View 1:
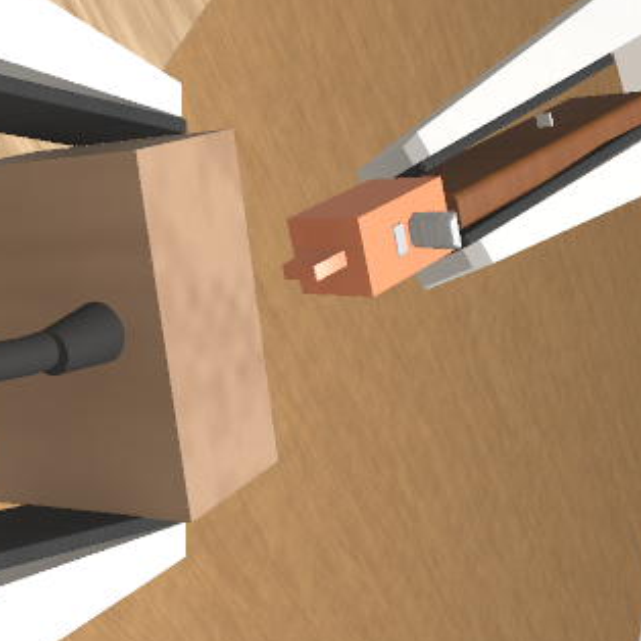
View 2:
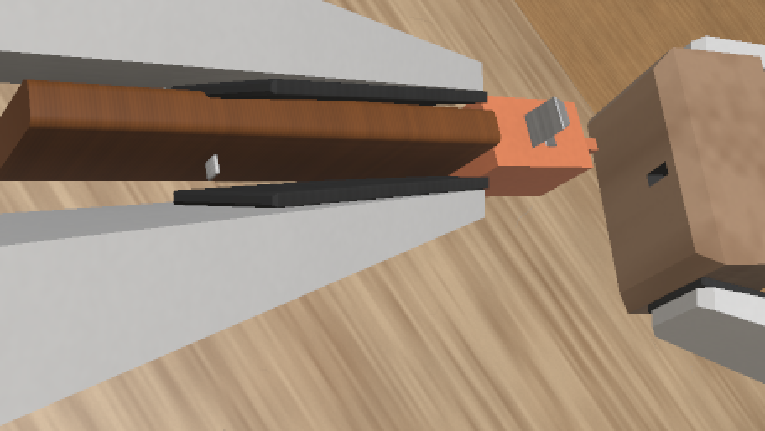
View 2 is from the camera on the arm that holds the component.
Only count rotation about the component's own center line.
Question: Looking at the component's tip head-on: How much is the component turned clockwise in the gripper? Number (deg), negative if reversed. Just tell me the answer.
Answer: 22
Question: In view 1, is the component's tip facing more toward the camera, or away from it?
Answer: toward
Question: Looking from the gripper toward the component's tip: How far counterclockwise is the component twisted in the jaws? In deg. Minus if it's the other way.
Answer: 22
